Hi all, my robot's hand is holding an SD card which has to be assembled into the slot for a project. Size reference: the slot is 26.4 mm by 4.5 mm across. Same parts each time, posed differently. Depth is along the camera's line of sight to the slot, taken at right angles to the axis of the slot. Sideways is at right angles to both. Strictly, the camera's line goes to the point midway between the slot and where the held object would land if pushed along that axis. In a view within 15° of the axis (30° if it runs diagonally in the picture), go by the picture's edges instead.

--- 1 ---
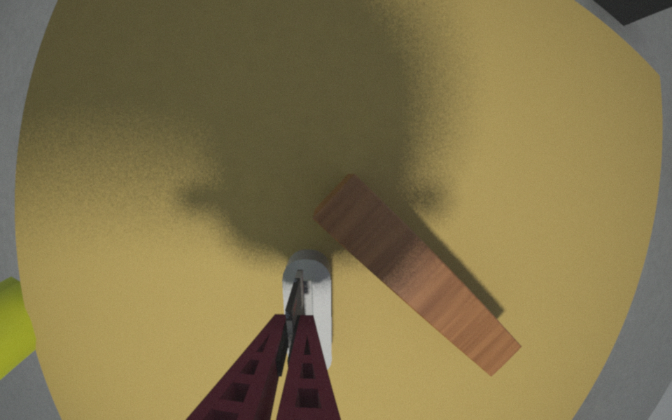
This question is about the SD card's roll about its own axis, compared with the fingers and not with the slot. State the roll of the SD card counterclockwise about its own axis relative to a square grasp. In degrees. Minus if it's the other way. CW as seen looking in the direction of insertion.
0
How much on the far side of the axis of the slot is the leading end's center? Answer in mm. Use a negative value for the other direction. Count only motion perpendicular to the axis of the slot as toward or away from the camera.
-9

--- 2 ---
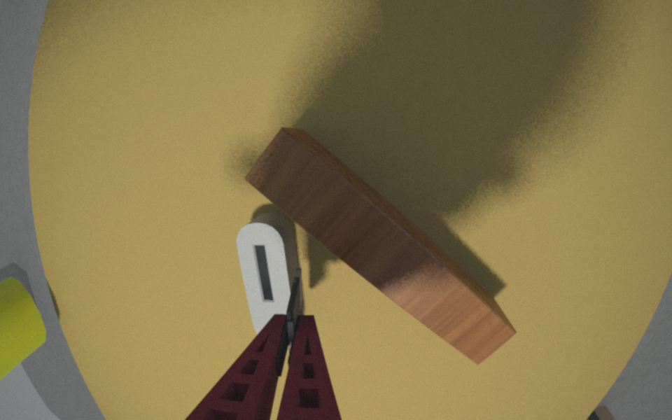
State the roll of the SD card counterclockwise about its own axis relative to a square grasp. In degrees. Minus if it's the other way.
-2

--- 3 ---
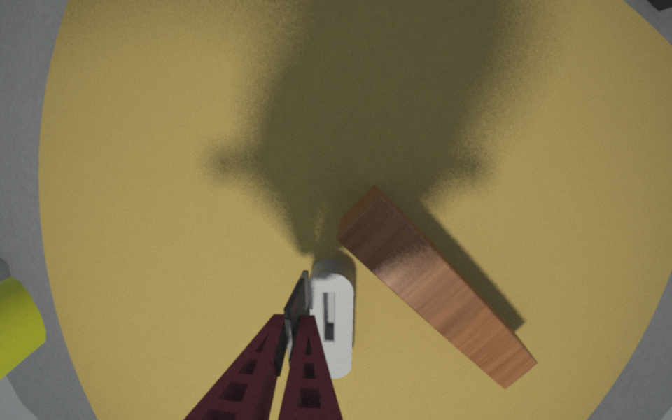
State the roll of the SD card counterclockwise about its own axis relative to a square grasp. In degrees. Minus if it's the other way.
0
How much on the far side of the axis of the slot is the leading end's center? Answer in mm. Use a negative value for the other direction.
-13

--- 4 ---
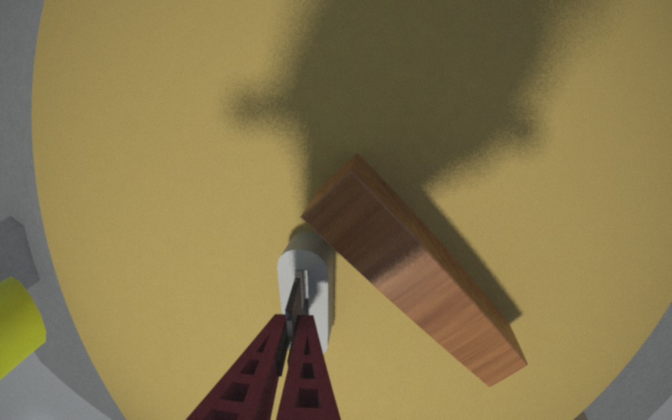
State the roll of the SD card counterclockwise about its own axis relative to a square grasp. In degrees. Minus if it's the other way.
0
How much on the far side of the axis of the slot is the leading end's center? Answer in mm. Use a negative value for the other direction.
-2
